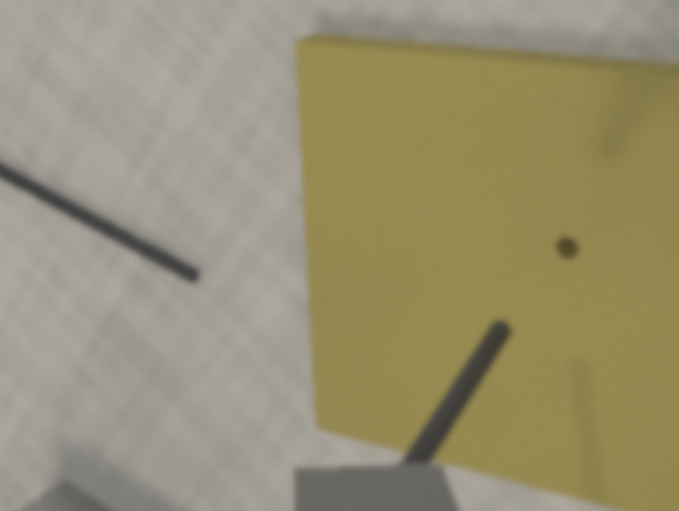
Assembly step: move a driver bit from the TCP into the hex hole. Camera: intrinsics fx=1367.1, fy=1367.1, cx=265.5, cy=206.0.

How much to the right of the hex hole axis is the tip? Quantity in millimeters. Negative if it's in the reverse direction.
3.3

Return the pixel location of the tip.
(501, 329)

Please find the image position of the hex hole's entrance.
(567, 248)

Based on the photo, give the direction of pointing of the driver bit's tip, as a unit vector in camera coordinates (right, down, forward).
[0.44, -0.39, 0.81]

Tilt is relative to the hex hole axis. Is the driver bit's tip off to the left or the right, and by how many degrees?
The left, 7.7°

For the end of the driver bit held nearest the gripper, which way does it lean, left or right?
right

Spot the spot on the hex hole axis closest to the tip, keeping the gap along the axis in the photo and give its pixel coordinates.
(479, 323)

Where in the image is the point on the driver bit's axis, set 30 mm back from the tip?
(427, 444)

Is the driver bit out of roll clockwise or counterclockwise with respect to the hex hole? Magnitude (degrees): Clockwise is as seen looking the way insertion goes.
Hard to tell from this view: probably between 25.0° clockwise and 15.0° counterclockwise. I'd look again from closer, or from another side.

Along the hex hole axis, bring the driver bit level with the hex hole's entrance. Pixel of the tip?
(587, 252)

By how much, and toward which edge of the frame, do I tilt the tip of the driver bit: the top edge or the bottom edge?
3.8° toward the bottom edge
